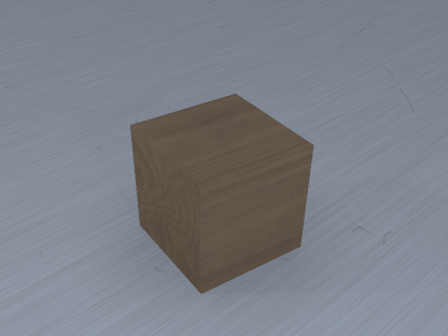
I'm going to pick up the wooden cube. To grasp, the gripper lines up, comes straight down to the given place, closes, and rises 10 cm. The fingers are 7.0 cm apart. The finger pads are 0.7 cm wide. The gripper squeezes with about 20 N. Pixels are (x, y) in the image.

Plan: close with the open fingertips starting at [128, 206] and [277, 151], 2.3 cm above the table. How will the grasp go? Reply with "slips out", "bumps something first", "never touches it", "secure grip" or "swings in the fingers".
secure grip
